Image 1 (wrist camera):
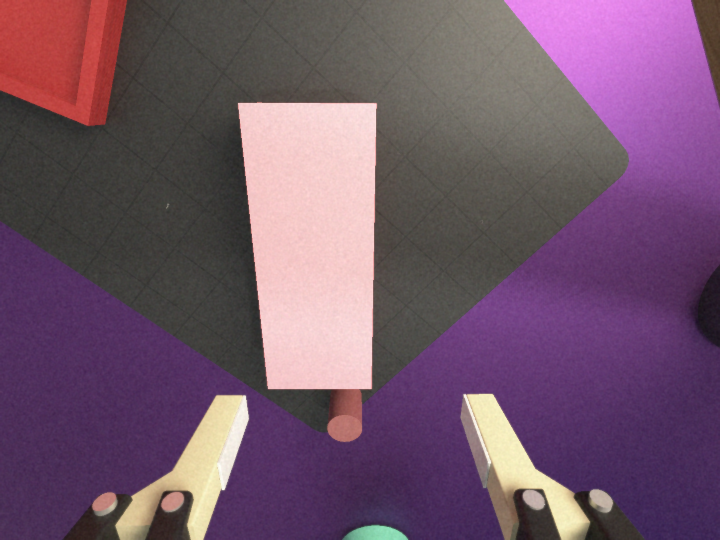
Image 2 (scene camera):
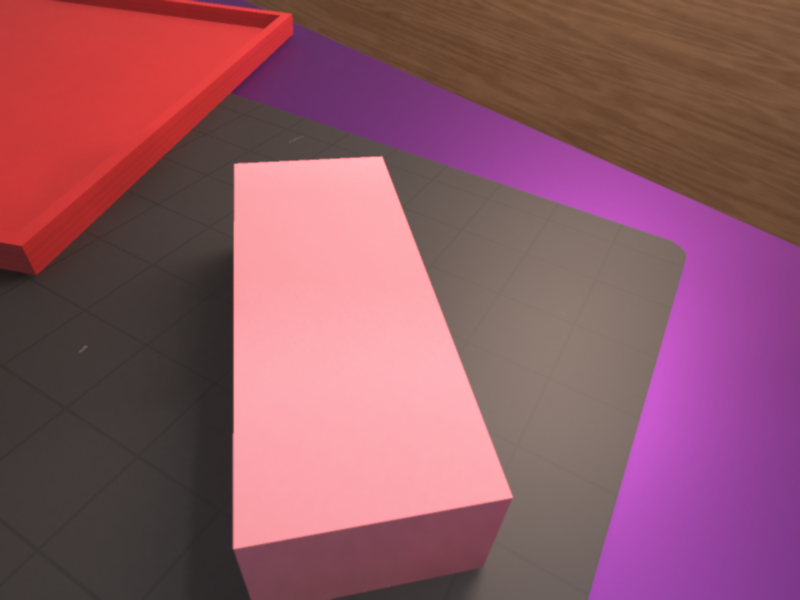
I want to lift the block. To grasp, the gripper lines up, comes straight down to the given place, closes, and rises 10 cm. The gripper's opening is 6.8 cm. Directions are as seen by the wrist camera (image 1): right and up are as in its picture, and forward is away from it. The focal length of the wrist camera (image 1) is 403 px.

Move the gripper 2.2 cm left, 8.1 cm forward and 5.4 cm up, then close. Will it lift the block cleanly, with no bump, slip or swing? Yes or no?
Yes
